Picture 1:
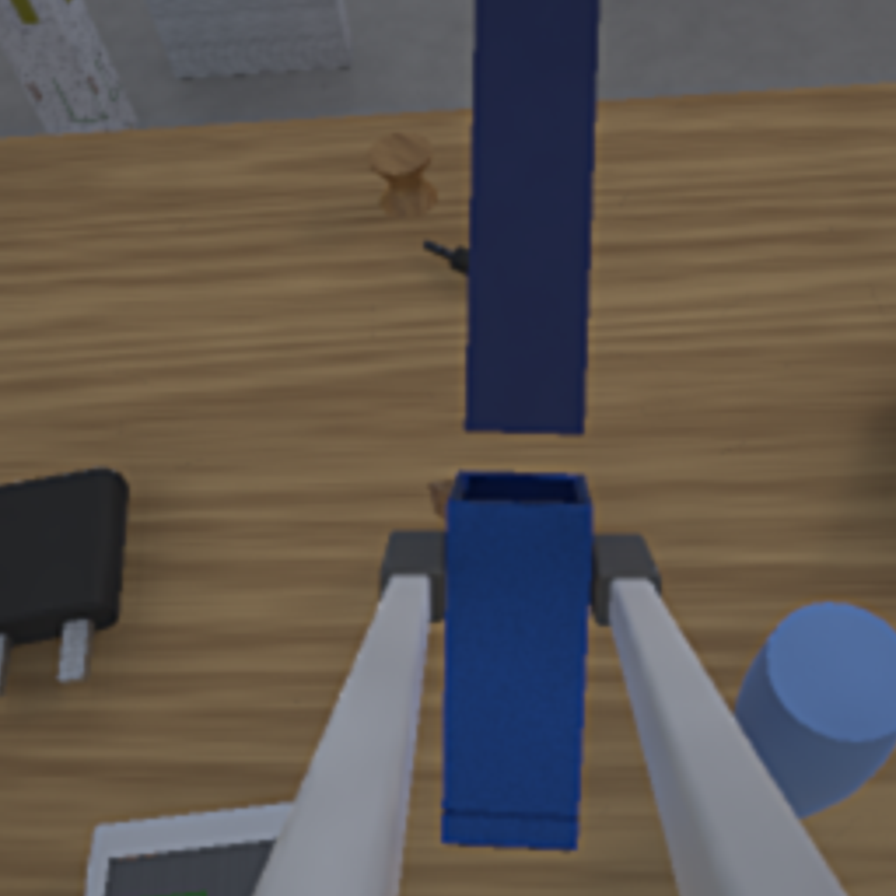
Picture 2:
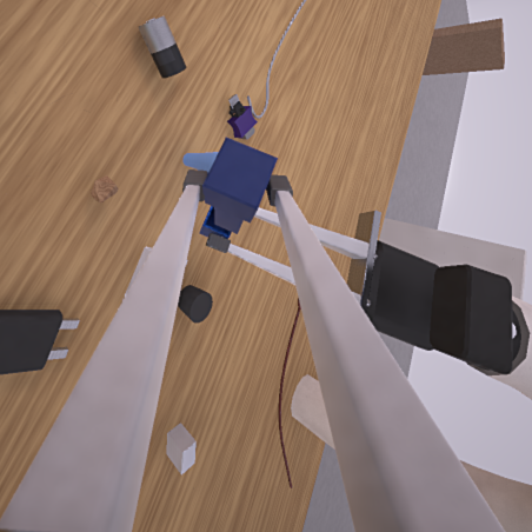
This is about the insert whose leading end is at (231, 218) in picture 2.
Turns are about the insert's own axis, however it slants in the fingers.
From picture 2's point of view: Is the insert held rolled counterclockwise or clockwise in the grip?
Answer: Clockwise

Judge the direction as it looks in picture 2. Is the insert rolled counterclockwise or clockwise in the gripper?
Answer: Clockwise

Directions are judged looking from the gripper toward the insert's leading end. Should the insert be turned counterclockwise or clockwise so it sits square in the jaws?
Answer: Counterclockwise
